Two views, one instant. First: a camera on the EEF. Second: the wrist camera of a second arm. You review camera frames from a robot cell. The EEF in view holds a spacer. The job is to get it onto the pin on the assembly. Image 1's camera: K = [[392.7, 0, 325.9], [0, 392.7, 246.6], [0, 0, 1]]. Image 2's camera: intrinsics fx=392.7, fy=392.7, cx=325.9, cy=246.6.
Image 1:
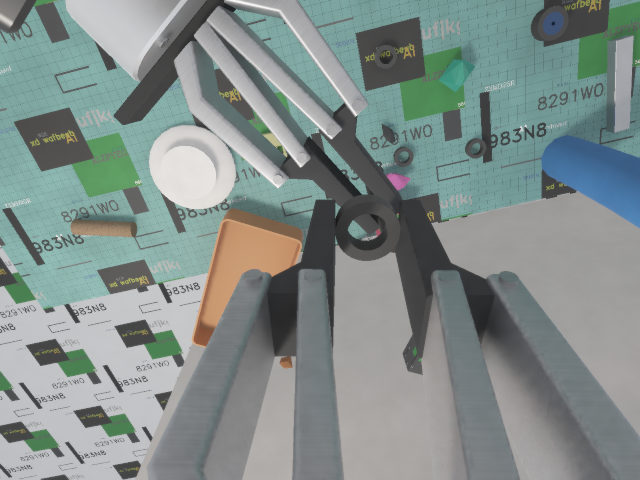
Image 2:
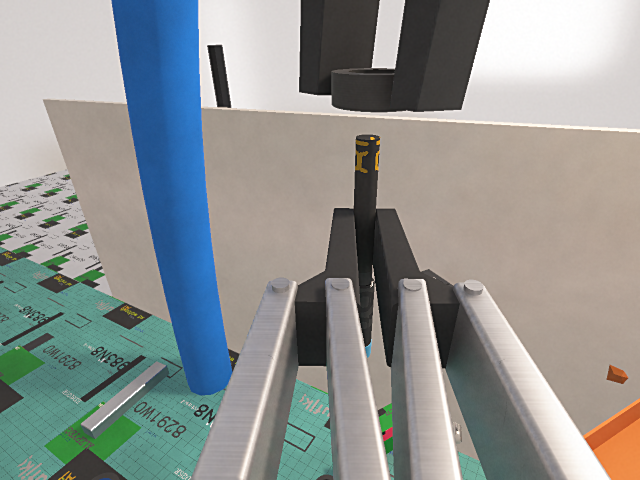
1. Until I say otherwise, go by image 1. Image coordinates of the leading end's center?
(365, 223)

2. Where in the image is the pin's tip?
(394, 244)

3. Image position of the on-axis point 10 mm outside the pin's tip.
(398, 255)

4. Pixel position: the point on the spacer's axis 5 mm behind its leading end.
(367, 228)

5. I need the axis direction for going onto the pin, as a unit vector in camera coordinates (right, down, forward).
[0.00, -0.46, 0.89]

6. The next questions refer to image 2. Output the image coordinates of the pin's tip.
(368, 137)

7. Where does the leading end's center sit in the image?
(375, 105)

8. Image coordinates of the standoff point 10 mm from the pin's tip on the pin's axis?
(369, 105)

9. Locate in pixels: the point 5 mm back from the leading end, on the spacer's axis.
(376, 85)

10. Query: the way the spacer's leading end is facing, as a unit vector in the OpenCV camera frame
[0.00, 0.88, 0.47]

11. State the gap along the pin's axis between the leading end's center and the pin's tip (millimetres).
13 mm

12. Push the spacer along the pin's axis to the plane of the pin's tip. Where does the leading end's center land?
(372, 153)

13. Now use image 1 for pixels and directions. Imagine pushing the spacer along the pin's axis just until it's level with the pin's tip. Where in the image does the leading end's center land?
(363, 210)

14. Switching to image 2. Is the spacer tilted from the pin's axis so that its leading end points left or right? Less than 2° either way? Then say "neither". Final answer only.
neither

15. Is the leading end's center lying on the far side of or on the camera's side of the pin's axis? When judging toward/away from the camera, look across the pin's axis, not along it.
camera's side
